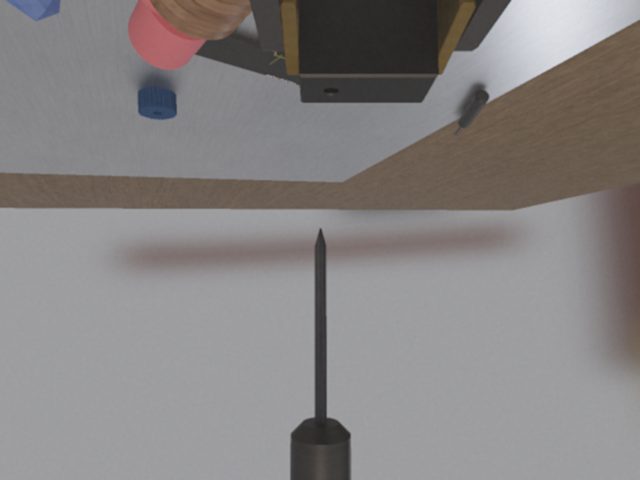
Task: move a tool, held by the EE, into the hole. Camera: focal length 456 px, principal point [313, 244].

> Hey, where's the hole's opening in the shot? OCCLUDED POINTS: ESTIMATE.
[330, 91]
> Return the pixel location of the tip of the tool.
[320, 228]
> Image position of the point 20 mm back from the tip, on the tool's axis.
[320, 343]
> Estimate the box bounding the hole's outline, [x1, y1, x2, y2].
[323, 88, 338, 94]
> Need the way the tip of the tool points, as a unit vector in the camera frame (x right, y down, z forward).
[0.00, -1.00, 0.08]
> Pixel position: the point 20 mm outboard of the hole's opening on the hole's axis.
[331, 201]
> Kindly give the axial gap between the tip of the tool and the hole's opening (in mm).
24.6
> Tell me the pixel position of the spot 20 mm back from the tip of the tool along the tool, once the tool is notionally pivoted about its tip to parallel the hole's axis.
[320, 343]
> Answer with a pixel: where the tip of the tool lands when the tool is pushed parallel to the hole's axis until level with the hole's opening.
[320, 94]
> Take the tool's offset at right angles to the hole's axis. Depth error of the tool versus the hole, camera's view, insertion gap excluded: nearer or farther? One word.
farther
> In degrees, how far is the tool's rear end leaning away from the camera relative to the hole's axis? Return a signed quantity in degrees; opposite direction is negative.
1
